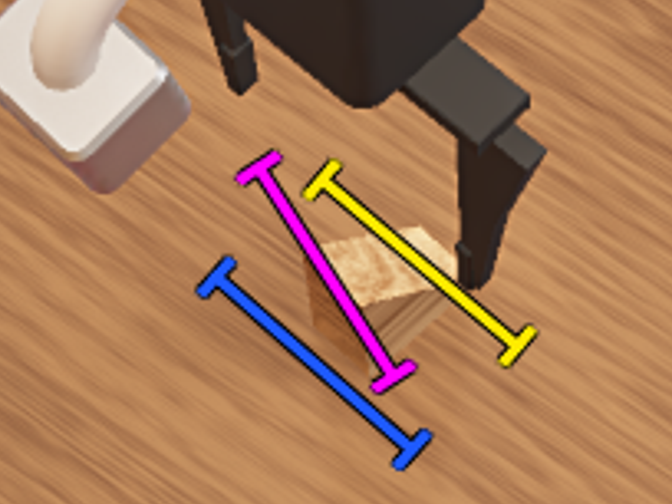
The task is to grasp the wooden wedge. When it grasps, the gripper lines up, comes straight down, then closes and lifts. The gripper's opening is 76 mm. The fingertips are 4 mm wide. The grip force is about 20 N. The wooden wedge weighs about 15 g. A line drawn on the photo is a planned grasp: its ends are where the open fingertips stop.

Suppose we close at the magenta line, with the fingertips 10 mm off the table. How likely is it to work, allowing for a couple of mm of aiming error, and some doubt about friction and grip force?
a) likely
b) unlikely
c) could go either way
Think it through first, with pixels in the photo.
Open fingertips: (258, 167) and (393, 376)
Way in: clear.
The fingers overlap it by 36 mm from their tips.
Width at the pads: 23 mm
Once gripped, the pads press on it head-on.
Weight: about 15 g
Center of mass: (377, 292), 8 mm horizontally from the middle of where it's gripped
The pads can hold that.
Answer: a
